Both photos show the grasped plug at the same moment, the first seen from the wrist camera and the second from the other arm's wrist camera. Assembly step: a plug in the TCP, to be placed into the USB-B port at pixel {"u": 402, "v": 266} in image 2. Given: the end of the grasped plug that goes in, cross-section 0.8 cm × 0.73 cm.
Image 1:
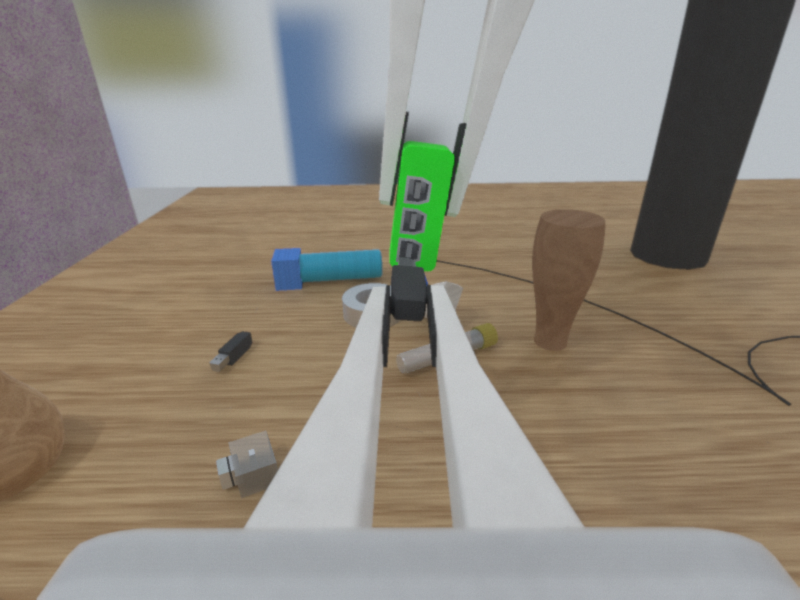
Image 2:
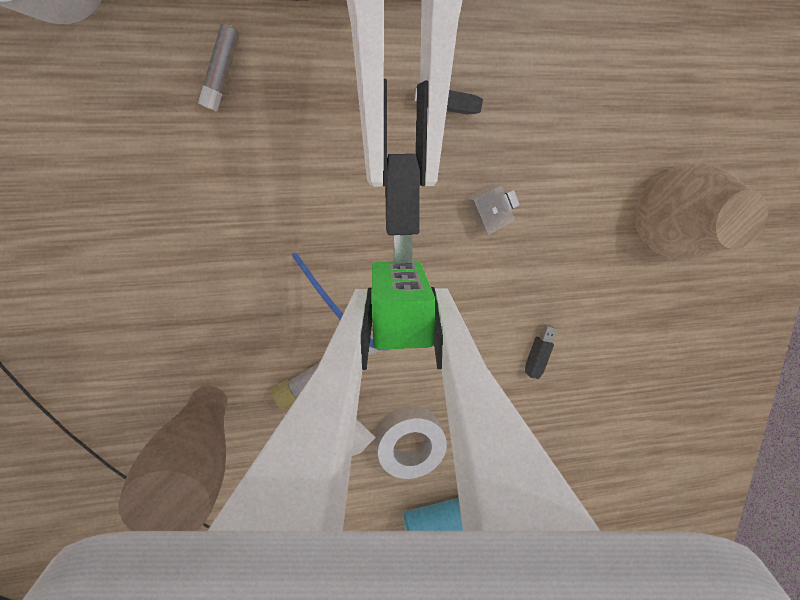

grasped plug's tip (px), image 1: (406, 266)
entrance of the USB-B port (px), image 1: (409, 251)
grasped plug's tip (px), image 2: (402, 261)
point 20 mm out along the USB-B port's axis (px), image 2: (402, 215)
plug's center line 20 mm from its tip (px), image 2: (402, 212)
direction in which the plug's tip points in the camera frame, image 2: [0.02, 0.94, 0.34]
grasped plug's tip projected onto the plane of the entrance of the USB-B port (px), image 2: (402, 261)
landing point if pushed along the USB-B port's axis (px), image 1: (406, 266)
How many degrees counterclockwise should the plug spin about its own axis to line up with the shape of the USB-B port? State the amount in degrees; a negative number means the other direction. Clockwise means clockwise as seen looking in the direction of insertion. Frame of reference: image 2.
-1.9
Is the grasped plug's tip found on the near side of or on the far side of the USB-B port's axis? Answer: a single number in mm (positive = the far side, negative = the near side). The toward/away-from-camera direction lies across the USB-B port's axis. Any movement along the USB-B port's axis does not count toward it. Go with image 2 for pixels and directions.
+7.0
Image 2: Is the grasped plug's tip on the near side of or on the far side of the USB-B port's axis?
far side
